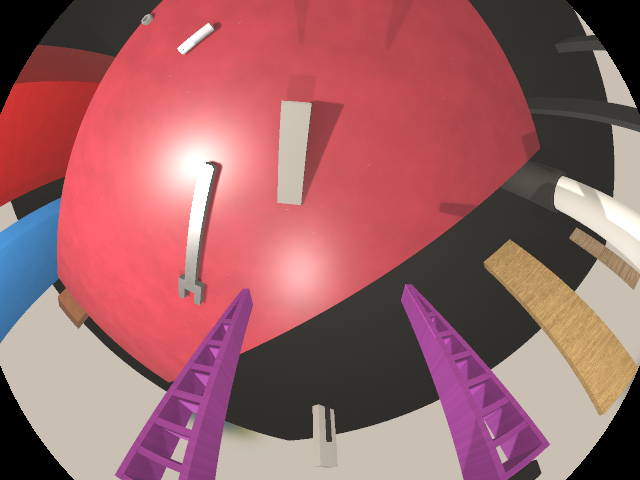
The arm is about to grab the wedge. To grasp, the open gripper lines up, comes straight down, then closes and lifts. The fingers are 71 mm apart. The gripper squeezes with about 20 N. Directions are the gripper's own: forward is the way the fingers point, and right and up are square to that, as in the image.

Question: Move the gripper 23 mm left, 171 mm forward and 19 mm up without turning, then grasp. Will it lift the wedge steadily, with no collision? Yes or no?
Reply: Yes

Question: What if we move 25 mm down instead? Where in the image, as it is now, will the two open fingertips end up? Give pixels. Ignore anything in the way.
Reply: (260, 331) and (392, 326)

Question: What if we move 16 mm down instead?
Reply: (257, 320) and (396, 316)

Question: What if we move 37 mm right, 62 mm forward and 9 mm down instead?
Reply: (325, 248) and (416, 246)

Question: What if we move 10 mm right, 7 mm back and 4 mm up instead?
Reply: (268, 300) and (429, 293)
